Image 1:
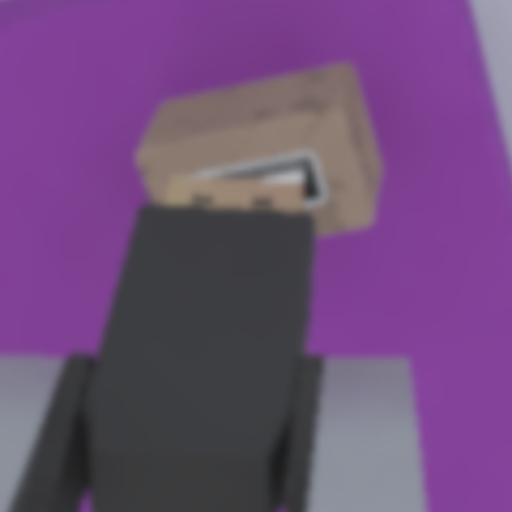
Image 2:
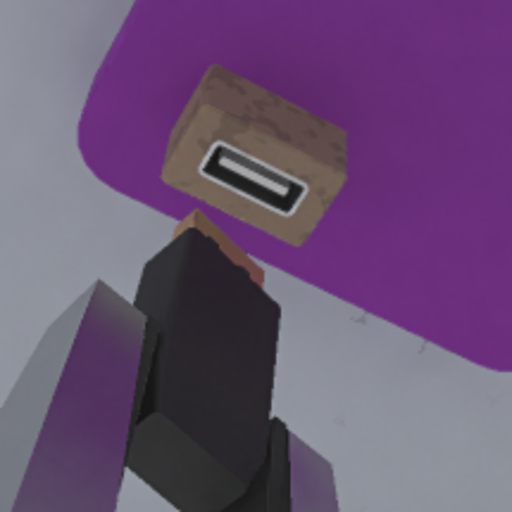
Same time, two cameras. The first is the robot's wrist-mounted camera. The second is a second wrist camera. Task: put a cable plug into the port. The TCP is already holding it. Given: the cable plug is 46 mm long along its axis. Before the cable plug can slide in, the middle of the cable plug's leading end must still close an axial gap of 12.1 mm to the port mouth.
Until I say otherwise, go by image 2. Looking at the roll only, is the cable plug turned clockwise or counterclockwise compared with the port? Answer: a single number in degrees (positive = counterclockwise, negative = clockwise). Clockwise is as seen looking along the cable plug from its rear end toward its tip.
-18

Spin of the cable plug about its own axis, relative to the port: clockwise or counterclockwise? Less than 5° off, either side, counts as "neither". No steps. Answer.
Clockwise

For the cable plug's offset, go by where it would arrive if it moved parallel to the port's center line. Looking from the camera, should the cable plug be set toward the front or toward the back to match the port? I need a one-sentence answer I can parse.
It should be set toward the front.

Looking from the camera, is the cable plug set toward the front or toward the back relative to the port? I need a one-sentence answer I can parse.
It is set toward the back.

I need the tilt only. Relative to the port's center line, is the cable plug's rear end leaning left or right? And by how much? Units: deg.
Left, 1°

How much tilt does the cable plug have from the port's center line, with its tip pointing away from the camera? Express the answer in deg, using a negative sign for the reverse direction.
4

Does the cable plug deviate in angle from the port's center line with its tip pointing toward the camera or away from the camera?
Away

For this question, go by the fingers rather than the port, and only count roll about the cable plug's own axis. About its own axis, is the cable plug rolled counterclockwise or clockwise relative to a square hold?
Clockwise

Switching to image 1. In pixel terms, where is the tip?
(236, 196)

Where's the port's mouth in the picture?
(254, 189)

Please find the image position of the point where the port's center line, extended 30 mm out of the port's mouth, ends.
(205, 335)

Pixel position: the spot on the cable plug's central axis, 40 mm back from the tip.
(189, 444)

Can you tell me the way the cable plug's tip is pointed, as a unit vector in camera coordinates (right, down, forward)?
[0.02, -0.48, 0.88]

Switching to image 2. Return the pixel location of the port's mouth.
(253, 179)

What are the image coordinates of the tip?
(220, 248)

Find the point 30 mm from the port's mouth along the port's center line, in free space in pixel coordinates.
(238, 306)

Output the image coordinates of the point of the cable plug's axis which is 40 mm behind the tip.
(185, 431)

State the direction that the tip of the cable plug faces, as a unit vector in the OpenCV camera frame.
[0.02, -0.48, 0.88]

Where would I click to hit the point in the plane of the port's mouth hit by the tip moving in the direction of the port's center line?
(227, 200)

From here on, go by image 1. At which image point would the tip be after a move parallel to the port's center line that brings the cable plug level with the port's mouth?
(254, 144)
